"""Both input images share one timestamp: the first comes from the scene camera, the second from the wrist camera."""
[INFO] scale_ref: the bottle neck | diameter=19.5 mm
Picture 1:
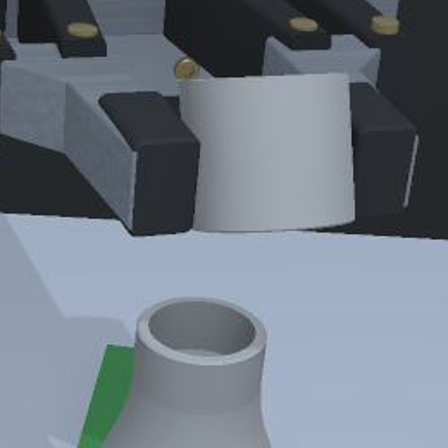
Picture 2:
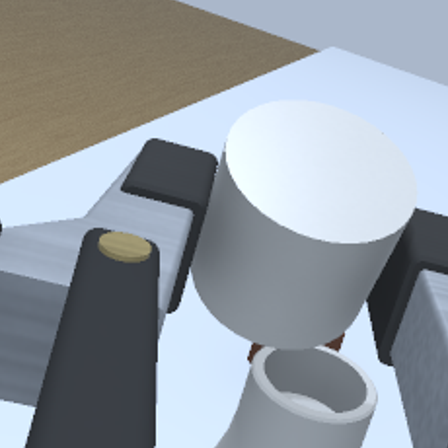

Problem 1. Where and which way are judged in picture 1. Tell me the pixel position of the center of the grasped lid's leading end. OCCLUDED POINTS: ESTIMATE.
(272, 224)
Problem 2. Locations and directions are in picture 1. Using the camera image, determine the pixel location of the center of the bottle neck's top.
(202, 328)
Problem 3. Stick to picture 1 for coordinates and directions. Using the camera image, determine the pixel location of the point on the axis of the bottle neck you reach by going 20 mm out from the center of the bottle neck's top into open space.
(214, 208)
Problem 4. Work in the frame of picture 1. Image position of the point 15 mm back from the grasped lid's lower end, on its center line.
(266, 121)
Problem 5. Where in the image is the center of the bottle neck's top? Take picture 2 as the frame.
(316, 377)
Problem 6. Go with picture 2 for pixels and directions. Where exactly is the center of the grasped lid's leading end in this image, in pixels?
(278, 273)
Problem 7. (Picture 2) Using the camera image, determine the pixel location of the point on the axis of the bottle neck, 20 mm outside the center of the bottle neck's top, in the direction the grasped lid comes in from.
(356, 257)
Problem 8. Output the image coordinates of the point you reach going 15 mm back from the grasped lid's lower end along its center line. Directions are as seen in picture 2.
(309, 200)
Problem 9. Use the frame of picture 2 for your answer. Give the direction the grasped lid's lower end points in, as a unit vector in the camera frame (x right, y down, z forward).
[-0.31, 0.74, 0.60]
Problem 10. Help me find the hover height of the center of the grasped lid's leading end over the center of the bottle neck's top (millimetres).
15.6
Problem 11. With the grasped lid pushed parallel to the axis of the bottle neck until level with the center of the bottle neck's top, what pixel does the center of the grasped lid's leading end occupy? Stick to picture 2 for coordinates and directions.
(248, 369)
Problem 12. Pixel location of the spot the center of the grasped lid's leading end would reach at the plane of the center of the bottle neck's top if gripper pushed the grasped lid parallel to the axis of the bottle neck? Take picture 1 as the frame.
(261, 315)
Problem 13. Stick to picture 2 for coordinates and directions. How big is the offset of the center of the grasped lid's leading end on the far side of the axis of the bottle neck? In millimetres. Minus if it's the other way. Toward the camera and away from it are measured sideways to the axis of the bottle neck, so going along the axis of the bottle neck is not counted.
-3.6
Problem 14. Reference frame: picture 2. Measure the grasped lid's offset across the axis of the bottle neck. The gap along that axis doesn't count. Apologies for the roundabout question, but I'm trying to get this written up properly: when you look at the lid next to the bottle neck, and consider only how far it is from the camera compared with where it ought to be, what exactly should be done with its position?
Move it farther from the camera
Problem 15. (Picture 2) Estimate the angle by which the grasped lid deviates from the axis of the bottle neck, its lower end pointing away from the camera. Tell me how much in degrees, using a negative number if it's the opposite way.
23
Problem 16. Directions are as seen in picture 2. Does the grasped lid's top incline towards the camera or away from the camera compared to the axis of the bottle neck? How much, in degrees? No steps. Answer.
23° towards
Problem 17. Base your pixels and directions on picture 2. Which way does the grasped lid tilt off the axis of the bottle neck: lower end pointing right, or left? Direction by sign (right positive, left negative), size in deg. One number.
-4
